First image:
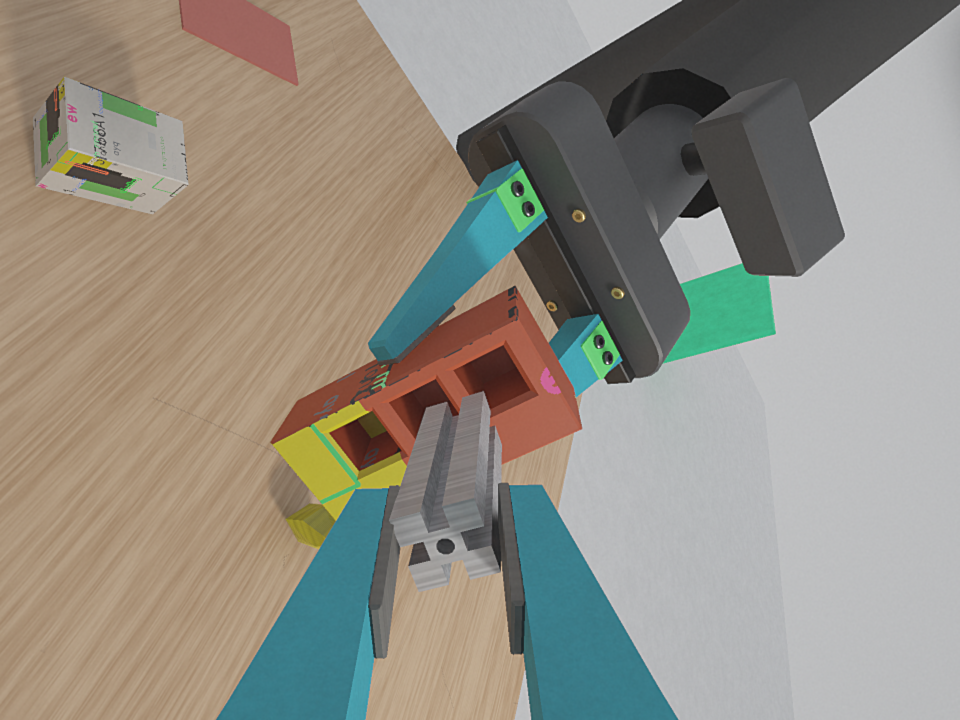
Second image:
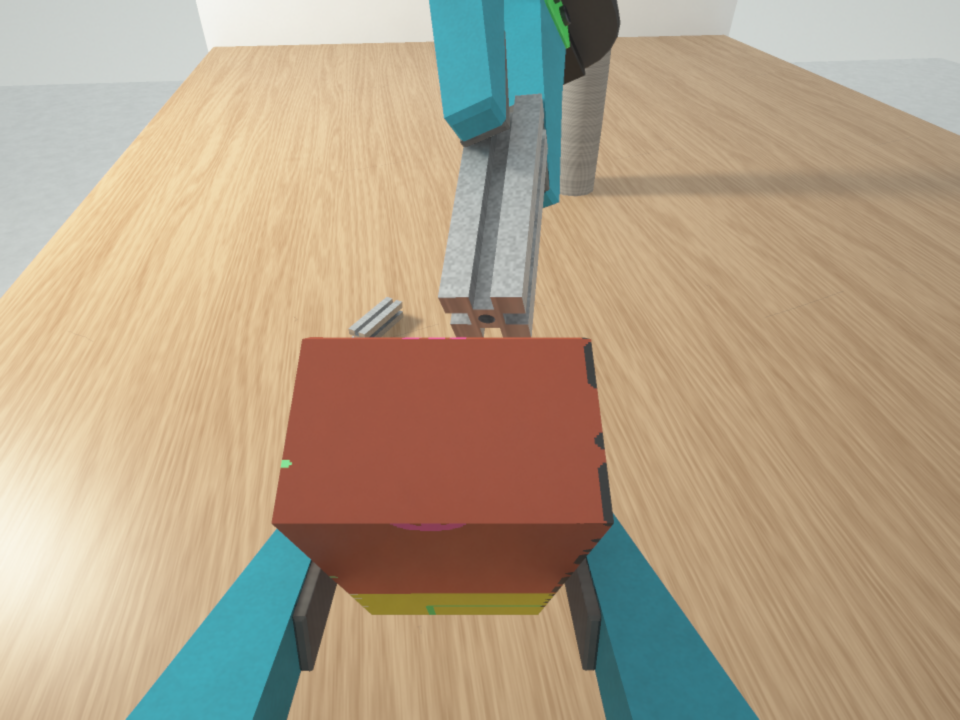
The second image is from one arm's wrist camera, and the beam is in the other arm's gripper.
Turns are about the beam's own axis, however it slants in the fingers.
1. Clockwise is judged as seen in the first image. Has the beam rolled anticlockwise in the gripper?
yes

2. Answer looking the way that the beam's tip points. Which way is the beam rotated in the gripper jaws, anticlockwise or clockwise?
anticlockwise

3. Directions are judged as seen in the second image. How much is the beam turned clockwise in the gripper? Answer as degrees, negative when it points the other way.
+17
